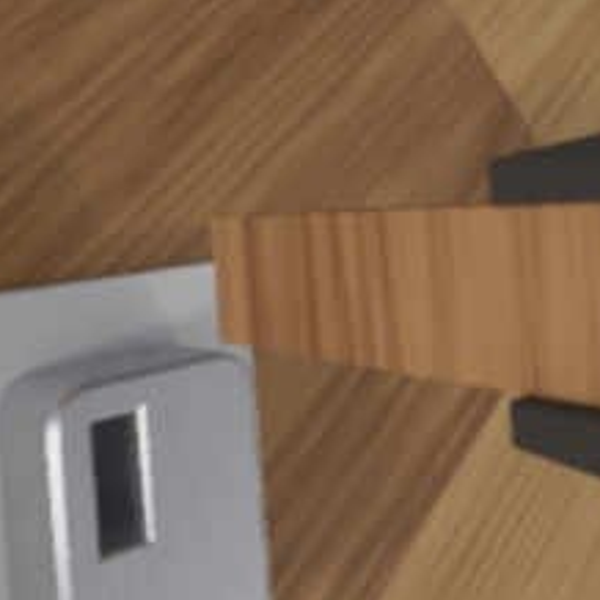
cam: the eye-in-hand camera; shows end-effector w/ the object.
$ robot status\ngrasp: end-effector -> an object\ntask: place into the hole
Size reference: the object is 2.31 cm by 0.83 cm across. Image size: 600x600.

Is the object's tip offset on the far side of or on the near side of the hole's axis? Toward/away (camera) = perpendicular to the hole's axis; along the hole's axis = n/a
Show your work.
Tip at [235, 276], hole at [121, 482]
Gap along the axis ≈ 8.4 mm
Pushed straight in, it lands at [212, 275]
Its miss has a component of 30.3 px to the far side
Scale that way ≈ 4.96 px/mm
Offset = 30.3 / 4.96 = 6.1 mm
Answer: far side

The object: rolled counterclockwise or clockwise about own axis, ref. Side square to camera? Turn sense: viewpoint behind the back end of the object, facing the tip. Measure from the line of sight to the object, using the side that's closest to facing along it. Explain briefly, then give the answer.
Across its tip, its midline runs from [231, 215] to [240, 338]
Square to the camera, that would run from [242, 215] to [229, 339]
So it's rolled about 11° counterclockwise
Answer: counterclockwise

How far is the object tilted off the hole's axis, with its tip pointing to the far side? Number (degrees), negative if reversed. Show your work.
Tip at [235, 276]
50 mm back along its center line: [393, 285]
If it were straight, that would be at [410, 284]
The difference has a component of 15.8 px to the near side
At about 5.14 px/mm, that's 15.8 / 5.14 = 3.1 mm
Its back end leans asin(3.1 / 50) = 4° that way, so its tip points to the far side
Answer: +4

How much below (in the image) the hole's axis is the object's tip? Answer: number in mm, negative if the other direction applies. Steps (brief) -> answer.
Tip at [235, 276], hole at [121, 482]
Gap along the axis ≈ 8.4 mm
Pushed straight in, it lands at [212, 275]
Its miss has a component of 220.8 px toward the top of the picture
Scale that way ≈ 5.66 px/mm
Offset = 220.8 / 5.66 = 39.0 mm
Answer: -39.0
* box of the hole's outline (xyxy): [92, 410, 149, 557]
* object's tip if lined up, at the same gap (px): [143, 490]
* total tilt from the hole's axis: 4°
